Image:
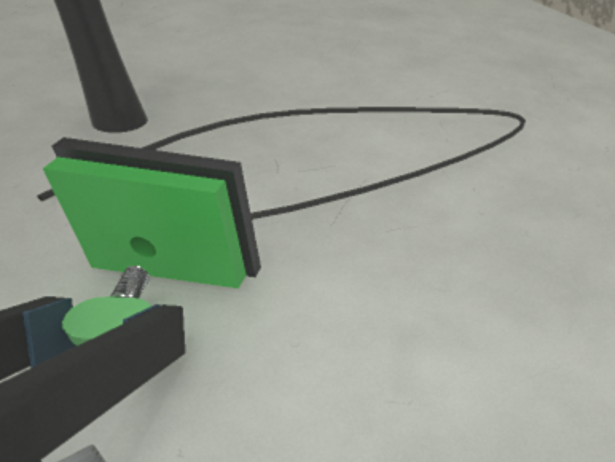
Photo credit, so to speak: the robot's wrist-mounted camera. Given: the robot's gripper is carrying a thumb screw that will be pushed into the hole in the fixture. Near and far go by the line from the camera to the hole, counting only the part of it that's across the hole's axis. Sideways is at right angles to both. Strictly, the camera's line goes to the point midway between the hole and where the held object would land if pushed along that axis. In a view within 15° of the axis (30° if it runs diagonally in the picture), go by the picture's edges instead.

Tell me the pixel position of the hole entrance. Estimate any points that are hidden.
x=143, y=247
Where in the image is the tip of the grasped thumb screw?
x=138, y=273
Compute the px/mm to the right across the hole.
3.2
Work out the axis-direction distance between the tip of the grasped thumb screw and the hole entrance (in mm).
11.4 mm
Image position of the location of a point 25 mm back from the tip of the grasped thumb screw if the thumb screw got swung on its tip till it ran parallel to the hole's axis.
x=97, y=323
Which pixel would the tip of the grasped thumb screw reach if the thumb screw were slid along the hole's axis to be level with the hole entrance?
x=154, y=254
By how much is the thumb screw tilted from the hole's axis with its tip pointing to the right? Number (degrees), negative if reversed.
-7
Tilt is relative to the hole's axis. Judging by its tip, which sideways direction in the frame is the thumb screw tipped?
Left
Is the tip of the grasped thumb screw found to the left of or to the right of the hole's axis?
Right
